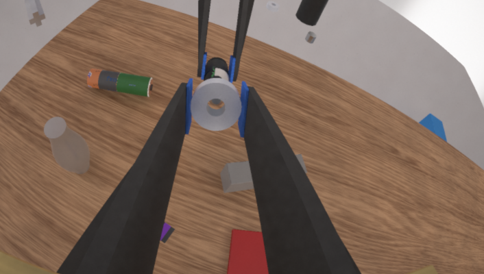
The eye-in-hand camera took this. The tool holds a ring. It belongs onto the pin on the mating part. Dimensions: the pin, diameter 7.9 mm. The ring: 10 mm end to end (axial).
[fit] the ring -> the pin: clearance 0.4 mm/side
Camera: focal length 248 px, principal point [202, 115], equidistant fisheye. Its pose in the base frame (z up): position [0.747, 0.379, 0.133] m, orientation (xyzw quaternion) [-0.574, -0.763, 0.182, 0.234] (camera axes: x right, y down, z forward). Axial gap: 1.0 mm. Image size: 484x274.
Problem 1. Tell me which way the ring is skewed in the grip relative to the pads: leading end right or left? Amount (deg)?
right, 1 degree
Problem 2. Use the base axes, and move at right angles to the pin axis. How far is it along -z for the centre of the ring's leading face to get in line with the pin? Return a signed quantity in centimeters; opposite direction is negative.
0.00
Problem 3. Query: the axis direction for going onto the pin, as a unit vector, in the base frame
[-0.87, -0.08, -0.48]
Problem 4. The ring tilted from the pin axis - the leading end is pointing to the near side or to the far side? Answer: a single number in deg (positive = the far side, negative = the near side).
+5
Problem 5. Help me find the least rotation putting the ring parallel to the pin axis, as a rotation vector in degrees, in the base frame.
[-1, 4, 1]
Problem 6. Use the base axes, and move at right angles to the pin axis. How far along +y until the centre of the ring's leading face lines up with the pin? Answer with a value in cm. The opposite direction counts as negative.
0.00
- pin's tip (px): [216, 100]
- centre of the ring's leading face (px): [216, 100]
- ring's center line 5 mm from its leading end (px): [216, 104]
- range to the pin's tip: 12.3 cm
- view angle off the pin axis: 23 degrees
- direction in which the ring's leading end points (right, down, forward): [0.07, -0.37, 0.92]
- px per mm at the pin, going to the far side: 1.9
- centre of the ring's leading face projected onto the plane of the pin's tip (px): [216, 100]
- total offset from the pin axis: 0.00 cm
